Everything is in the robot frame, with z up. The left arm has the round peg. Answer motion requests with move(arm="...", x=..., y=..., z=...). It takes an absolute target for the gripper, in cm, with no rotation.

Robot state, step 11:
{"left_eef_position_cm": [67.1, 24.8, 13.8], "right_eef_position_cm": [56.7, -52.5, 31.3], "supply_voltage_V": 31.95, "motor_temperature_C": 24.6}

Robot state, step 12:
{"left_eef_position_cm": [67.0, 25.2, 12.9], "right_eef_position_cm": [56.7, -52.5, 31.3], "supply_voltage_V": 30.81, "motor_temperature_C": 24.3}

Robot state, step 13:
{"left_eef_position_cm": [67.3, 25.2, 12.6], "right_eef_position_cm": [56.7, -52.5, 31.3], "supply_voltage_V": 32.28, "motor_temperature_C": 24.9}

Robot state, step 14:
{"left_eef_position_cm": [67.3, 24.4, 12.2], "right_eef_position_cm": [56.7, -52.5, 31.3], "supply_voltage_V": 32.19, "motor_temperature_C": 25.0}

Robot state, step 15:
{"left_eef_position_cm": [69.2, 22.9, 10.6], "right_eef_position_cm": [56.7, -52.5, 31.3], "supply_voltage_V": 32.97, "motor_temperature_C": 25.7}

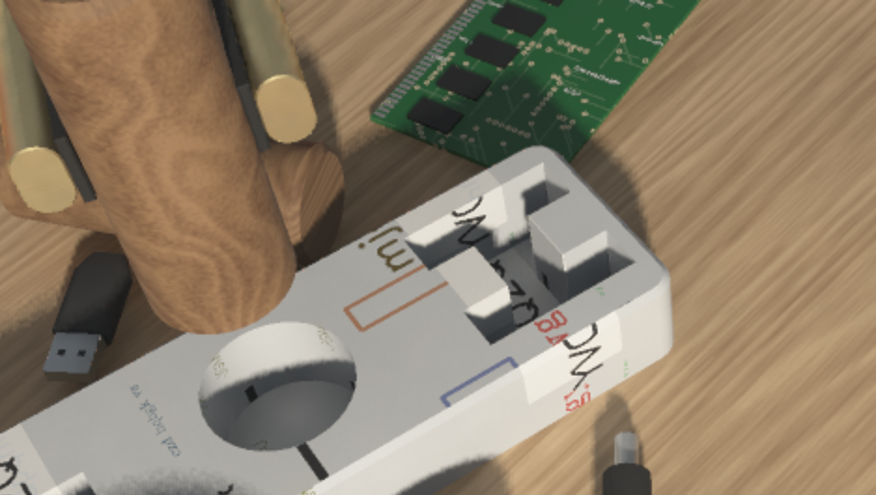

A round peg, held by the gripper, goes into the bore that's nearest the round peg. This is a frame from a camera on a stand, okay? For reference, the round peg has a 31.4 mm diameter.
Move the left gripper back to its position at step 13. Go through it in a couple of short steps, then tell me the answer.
Now at [69.2, 22.9, 10.6]
Move by [-1.9, 2.3, 2.0]
x: 69.2 - 1.9 = 67.3
y: 22.9 + 2.3 = 25.2
z: 10.6 + 2.0 = 12.6
Answer: move(arm="left", x=67.3, y=25.2, z=12.6)
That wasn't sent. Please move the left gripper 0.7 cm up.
move(arm="left", x=69.2, y=22.9, z=11.3)
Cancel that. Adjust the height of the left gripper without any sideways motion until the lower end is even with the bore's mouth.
move(arm="left", x=69.2, y=22.9, z=6.8)
